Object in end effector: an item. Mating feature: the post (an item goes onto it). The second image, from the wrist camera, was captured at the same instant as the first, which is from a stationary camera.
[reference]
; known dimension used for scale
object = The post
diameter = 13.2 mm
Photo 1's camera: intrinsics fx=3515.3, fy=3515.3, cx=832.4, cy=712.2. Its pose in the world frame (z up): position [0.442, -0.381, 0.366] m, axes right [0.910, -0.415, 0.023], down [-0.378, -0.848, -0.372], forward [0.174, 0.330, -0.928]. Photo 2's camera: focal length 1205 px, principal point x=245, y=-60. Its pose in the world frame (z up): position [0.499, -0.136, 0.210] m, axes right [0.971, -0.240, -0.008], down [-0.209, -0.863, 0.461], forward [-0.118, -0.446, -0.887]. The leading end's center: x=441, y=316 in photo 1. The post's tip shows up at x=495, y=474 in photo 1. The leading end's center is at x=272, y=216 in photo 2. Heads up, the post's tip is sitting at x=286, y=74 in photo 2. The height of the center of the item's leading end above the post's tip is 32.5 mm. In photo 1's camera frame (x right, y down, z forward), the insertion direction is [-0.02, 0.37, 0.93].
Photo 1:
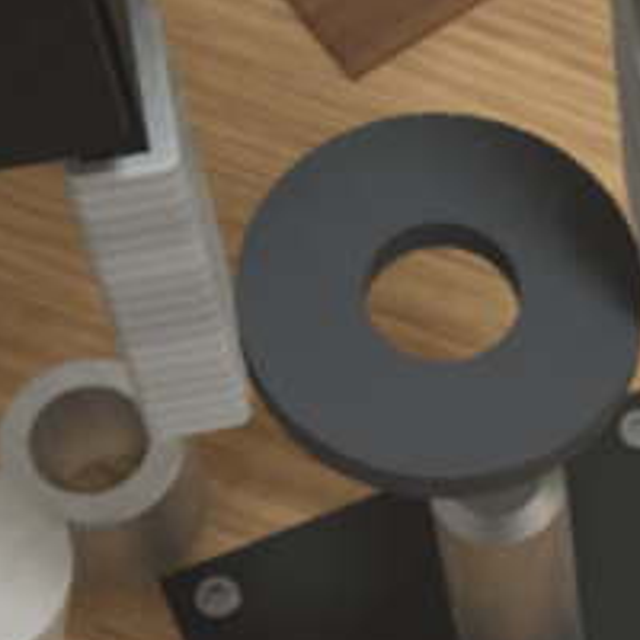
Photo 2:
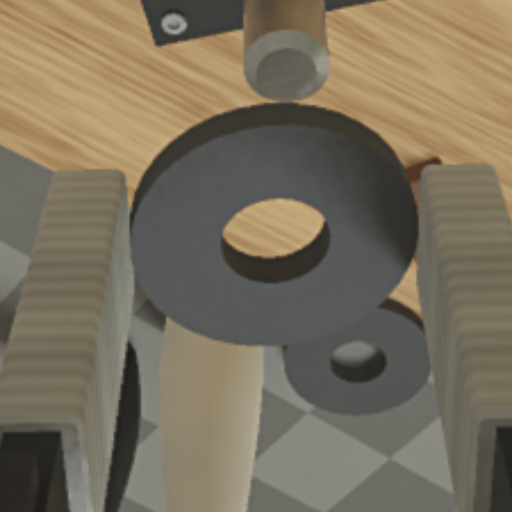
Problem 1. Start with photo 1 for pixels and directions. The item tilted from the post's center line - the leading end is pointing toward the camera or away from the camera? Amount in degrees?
1° away
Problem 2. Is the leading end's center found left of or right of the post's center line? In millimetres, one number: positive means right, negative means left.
-2.6
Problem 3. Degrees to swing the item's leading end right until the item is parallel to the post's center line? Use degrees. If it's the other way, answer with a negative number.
5
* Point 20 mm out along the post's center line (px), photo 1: x=480, y=379
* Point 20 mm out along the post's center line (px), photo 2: x=289, y=156
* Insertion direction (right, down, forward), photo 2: [0.01, -0.46, 0.89]
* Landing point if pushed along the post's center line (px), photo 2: x=269, y=72
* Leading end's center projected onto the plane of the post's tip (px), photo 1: x=468, y=476
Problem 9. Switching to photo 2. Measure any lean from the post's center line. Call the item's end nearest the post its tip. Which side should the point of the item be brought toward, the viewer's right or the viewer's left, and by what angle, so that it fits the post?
The viewer's right, 5°
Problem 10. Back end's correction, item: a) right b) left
b
